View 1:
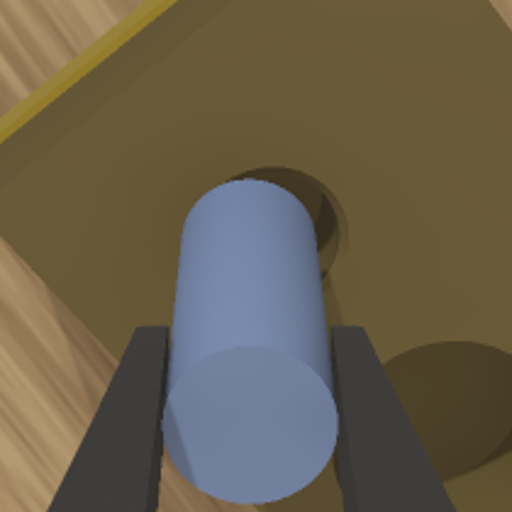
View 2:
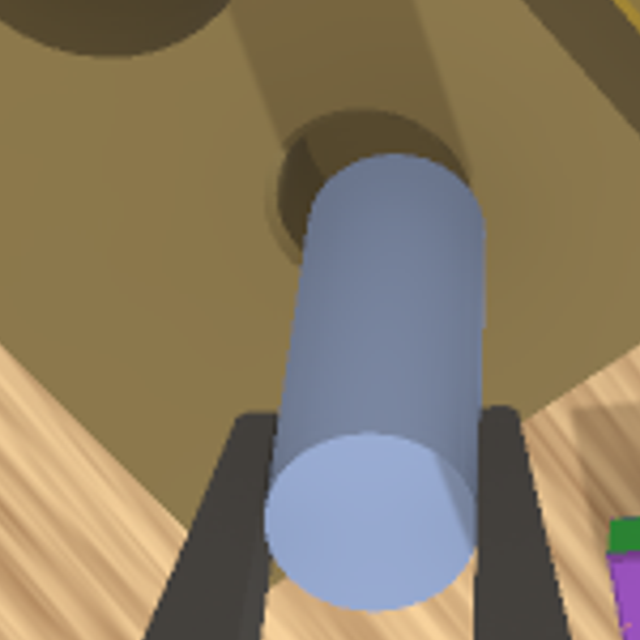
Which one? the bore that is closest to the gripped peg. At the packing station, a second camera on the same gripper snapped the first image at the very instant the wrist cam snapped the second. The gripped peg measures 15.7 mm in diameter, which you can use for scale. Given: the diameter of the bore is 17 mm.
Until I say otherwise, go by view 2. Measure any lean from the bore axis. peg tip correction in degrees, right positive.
6
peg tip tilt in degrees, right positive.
-6
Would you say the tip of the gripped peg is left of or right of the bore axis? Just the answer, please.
right
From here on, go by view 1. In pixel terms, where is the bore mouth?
(270, 242)
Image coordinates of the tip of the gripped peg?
(248, 243)
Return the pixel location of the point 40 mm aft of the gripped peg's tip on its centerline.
(249, 400)
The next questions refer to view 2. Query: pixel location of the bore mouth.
(368, 204)
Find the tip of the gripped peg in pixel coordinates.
(396, 233)
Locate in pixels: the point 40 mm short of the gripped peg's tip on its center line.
(374, 486)
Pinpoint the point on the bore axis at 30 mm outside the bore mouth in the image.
(311, 377)
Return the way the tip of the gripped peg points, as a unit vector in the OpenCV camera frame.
[0.00, -0.46, 0.89]
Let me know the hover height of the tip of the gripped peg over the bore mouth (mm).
3.0 mm
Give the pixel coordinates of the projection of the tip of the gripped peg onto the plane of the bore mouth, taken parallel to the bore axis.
(401, 217)
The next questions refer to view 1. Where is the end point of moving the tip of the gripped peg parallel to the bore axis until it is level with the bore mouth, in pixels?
(246, 233)
